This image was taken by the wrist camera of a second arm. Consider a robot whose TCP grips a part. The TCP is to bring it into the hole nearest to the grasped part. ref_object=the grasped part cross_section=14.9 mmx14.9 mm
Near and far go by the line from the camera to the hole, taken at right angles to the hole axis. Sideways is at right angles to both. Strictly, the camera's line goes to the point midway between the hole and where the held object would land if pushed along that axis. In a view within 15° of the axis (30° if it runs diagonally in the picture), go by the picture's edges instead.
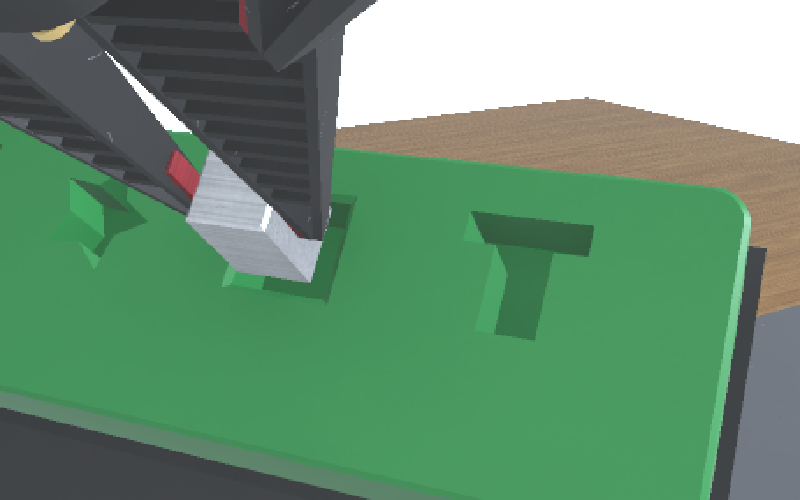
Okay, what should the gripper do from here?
It's lined up and straight, so guide it straight in.
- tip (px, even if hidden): (285, 241)
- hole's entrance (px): (288, 242)
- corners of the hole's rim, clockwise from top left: (257, 190), (349, 201), (322, 297), (228, 282)
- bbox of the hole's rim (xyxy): [228, 190, 349, 297]
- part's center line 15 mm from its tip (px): (256, 208)
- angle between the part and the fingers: 0°
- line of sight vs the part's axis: 31°
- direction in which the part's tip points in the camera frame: [0.33, 0.37, 0.87]
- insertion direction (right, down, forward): [0.34, 0.37, 0.87]
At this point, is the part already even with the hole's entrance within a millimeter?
yes
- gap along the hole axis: 0 mm
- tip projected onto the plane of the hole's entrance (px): (286, 242)
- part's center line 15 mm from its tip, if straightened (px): (256, 208)
